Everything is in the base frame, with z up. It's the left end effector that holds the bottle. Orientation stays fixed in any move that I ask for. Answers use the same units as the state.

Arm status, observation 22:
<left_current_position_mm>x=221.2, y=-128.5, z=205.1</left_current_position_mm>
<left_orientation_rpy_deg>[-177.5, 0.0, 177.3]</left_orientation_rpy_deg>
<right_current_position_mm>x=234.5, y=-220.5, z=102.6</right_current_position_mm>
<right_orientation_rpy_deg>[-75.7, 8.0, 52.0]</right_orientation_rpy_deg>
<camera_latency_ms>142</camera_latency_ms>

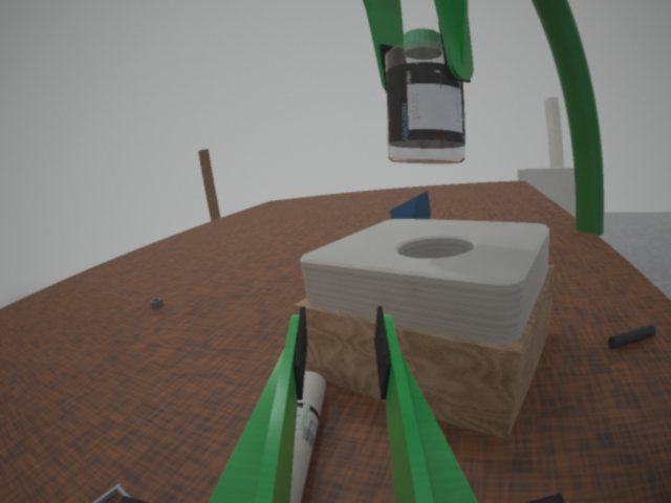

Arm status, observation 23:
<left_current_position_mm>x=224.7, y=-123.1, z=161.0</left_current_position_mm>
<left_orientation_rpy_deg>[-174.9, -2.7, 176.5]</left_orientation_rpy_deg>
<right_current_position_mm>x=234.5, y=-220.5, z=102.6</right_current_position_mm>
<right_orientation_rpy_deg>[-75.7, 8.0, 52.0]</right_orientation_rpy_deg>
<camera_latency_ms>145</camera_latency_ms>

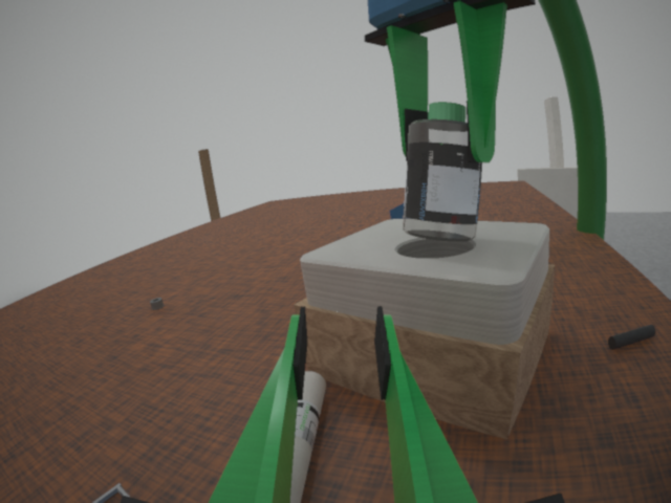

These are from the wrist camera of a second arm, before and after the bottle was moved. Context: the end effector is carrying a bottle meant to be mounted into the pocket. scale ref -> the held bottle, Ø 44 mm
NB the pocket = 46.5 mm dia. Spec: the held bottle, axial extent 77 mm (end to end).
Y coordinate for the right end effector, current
-220.5

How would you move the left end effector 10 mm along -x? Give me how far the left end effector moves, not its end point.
x=-10.0, y=0.0, z=0.0
